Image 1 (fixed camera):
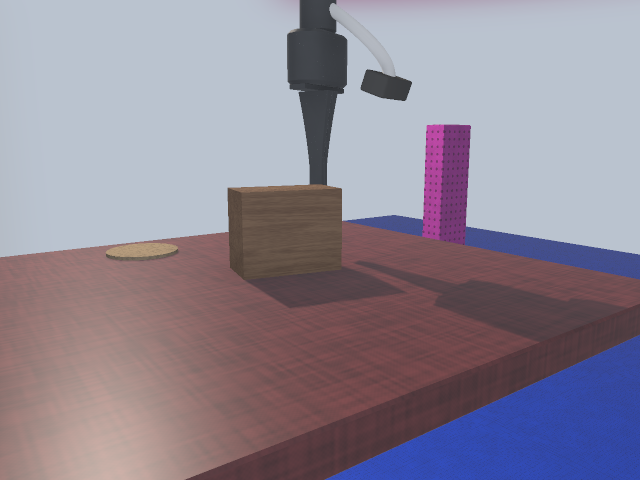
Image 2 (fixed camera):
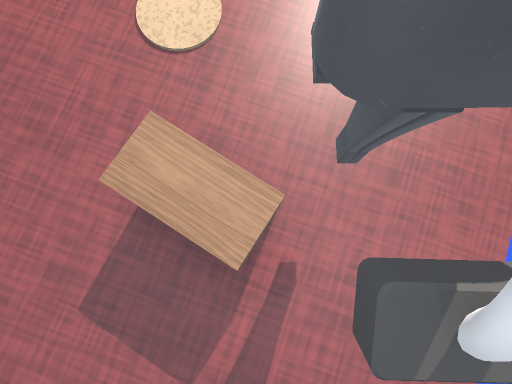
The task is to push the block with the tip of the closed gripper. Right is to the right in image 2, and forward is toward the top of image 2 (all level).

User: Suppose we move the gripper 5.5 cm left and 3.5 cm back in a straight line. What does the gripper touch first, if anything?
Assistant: The block
